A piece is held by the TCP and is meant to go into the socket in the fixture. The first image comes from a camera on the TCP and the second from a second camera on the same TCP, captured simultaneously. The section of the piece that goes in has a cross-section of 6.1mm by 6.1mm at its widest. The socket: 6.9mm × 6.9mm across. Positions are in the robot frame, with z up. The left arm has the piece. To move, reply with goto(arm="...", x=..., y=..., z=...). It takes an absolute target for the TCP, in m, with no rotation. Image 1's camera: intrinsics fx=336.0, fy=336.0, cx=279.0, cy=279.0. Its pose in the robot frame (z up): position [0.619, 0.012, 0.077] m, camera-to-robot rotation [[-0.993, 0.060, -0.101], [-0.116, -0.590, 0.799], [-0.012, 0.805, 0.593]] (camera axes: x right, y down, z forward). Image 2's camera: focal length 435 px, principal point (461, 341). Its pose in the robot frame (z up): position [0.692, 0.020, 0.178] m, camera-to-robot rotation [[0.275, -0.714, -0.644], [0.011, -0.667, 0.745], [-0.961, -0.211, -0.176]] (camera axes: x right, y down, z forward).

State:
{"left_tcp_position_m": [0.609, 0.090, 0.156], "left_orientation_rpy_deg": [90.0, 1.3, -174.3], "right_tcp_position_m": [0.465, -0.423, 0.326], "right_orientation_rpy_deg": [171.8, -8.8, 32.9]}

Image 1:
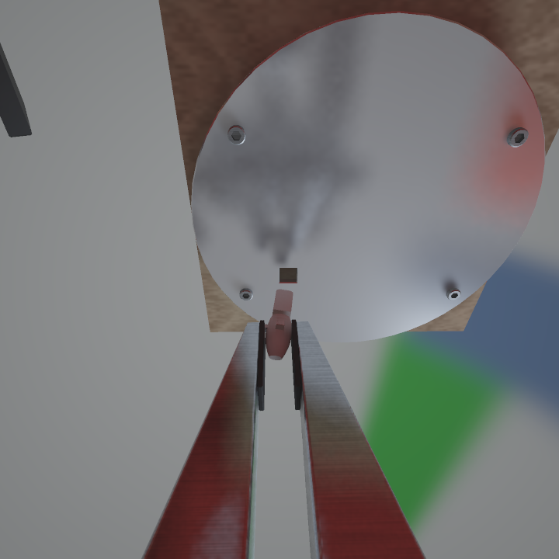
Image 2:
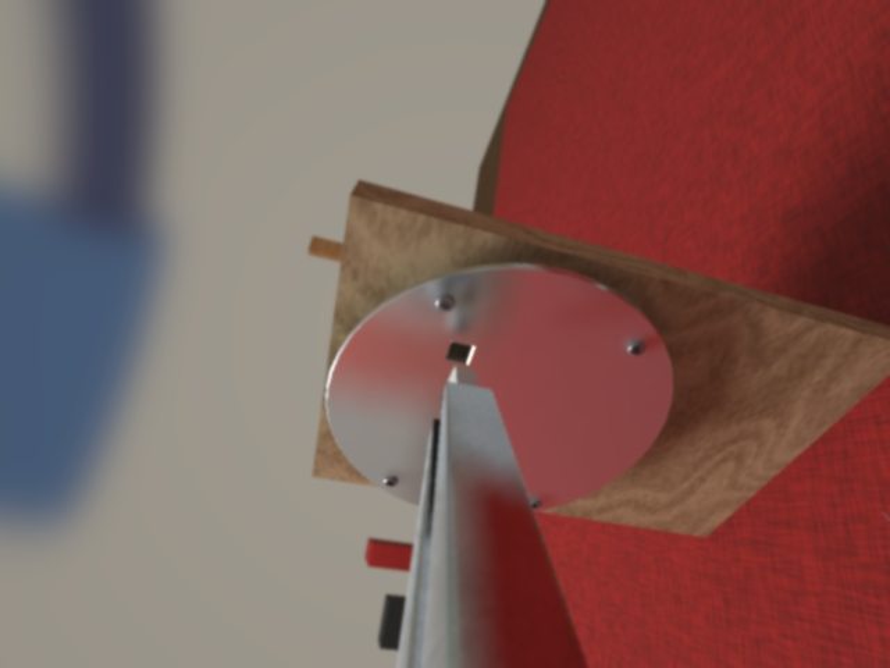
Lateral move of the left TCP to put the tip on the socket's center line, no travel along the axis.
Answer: goto(arm="left", x=0.607, y=0.090, z=0.156)

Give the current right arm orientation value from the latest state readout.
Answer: [171.8, -8.8, 32.9]
